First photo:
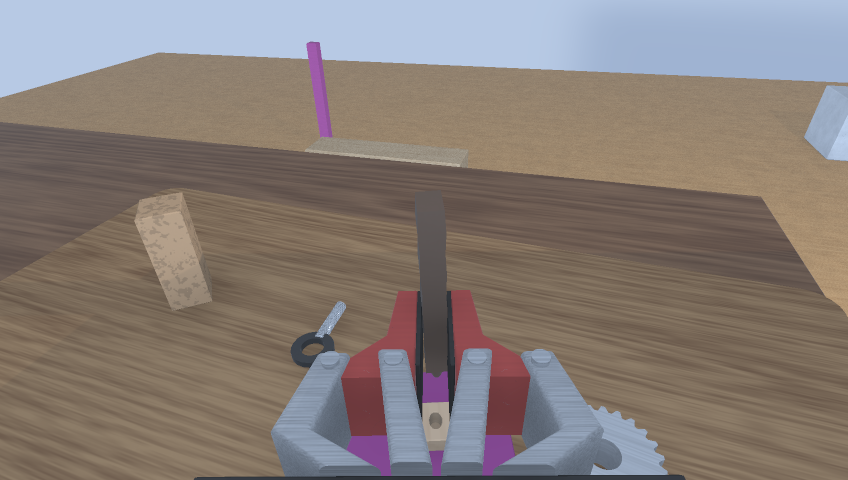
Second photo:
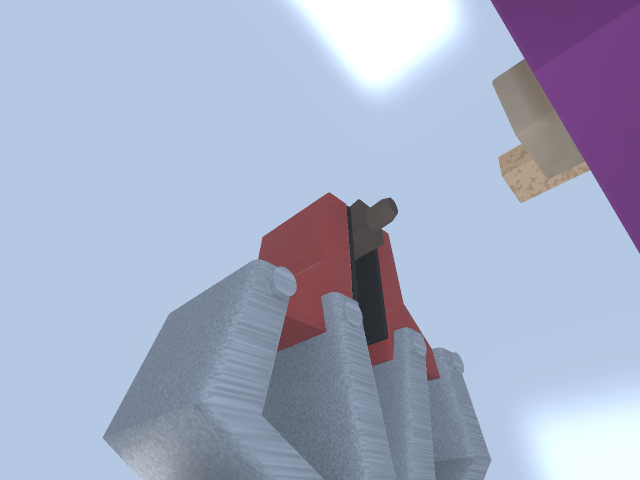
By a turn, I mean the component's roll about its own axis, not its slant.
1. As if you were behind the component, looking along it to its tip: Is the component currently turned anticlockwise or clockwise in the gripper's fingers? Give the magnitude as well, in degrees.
Anticlockwise, 5 degrees
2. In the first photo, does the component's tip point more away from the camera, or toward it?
Away
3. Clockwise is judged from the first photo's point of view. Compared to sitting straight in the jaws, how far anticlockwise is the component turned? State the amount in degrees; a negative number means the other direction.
5
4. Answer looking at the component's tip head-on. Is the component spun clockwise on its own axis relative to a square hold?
Yes
